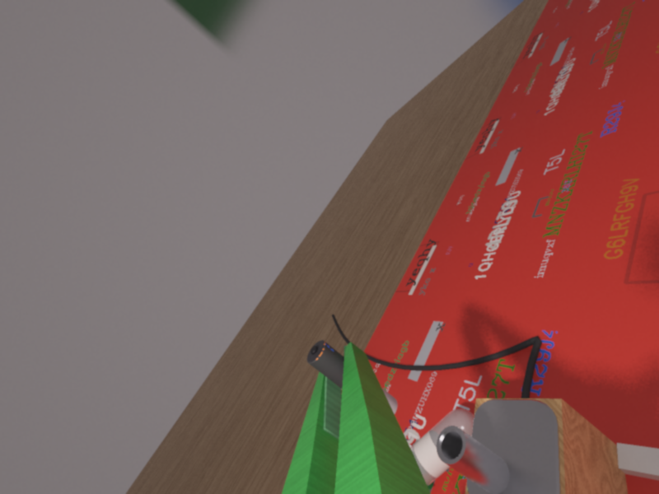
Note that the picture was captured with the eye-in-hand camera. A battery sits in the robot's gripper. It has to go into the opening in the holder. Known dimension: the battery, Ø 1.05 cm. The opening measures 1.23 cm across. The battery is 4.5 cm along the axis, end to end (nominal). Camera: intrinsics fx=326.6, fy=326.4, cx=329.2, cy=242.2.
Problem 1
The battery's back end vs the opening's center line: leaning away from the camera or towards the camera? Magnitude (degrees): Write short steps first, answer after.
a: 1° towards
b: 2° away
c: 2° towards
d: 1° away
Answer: Tip at (388, 408)
30 mm back along its center line: (339, 370)
If it were straight, that would be at (336, 373)
The difference has a component of 1.5 px towards the camera
At about 1.16 px/mm, that's 1.5 / 1.16 = 1.3 mm
Its back end leans asin(1.3 / 30) = 2° that way, so its tip points away from the camera
So: c
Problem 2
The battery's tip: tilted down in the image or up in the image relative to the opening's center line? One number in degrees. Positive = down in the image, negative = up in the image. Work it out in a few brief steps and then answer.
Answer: Tip at (388, 408)
30 mm back along its center line: (339, 370)
If it were straight, that would be at (336, 373)
The difference has a component of 4.3 px up in the image
At about 2.56 px/mm, that's 4.3 / 2.56 = 1.7 mm
Its back end leans asin(1.7 / 30) = 3° that way, so its tip points down in the image
So: +3
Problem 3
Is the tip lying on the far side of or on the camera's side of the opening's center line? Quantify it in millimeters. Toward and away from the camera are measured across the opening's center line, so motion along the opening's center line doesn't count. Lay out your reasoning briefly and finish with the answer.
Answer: Tip at (388, 408), opening at (450, 444)
Gap along the axis ≈ 42.8 mm
Pushed straight in, it lands at (454, 454)
Its miss has a component of 7.7 px towards the camera
Scale that way ≈ 1.84 px/mm
Offset = 7.7 / 1.84 = 4.2 mm
So: Camera's side, 4.2 mm
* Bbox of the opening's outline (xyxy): [440, 430, 461, 458]
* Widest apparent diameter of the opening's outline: 28 px
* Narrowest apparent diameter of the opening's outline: 21 px
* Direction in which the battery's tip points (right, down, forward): [0.71, 0.66, 0.26]
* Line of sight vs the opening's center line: 44°
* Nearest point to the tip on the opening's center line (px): (386, 399)
